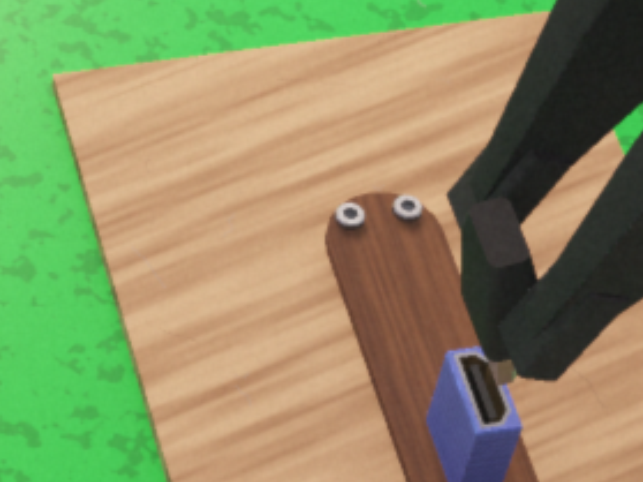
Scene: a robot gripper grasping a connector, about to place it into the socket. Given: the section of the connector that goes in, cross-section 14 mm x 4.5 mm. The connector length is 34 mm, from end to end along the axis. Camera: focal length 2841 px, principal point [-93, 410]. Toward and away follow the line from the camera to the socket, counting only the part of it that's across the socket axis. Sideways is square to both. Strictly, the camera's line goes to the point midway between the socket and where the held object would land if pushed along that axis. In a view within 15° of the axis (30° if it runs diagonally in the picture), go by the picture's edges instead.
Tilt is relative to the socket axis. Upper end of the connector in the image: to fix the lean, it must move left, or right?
right
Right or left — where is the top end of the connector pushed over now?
It is pushed over to the left.
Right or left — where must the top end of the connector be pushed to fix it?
It must be pushed to the right.
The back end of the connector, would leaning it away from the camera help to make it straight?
Yes
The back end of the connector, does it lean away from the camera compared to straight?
No
